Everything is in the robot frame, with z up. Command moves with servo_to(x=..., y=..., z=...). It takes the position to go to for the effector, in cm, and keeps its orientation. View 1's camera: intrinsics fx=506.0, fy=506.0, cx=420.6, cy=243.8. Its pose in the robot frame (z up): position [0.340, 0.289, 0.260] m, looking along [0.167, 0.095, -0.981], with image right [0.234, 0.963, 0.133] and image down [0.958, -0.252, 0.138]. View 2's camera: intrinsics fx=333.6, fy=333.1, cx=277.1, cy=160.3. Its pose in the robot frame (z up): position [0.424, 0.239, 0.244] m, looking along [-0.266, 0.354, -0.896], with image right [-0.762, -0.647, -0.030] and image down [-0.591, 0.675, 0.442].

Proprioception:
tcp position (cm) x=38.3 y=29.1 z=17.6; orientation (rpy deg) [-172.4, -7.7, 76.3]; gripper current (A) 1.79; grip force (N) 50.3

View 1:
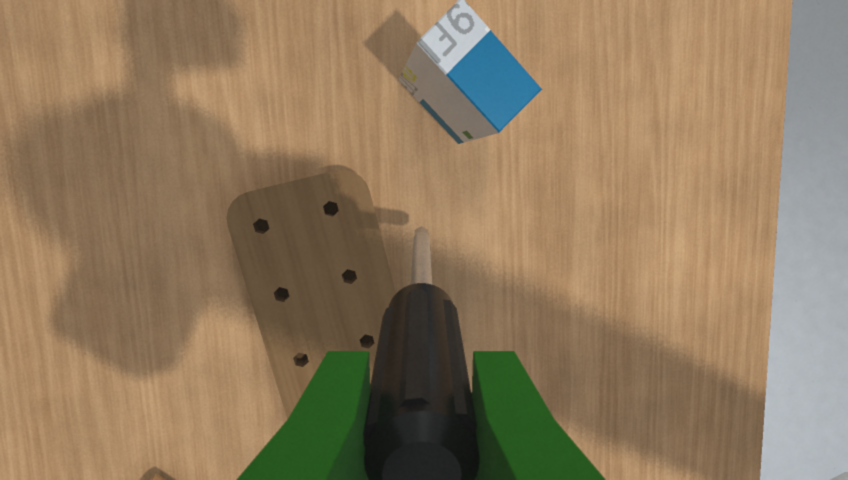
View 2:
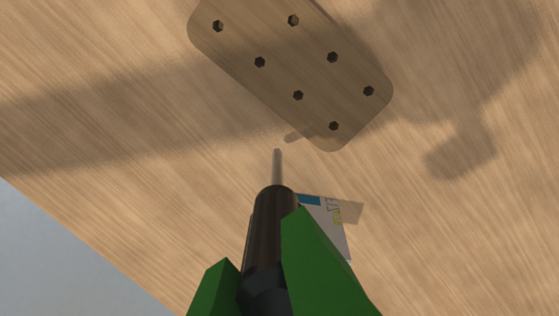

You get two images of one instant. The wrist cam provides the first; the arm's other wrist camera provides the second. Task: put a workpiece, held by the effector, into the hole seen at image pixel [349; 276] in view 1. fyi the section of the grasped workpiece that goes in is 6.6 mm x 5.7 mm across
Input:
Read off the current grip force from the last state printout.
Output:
50.3 N
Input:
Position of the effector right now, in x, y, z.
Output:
x=38.3 y=29.1 z=17.6
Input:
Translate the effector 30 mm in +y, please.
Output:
servo_to(x=38.3, y=32.1, z=17.6)
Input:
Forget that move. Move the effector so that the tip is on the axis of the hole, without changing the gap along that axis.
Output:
servo_to(x=39.5, y=25.7, z=17.6)
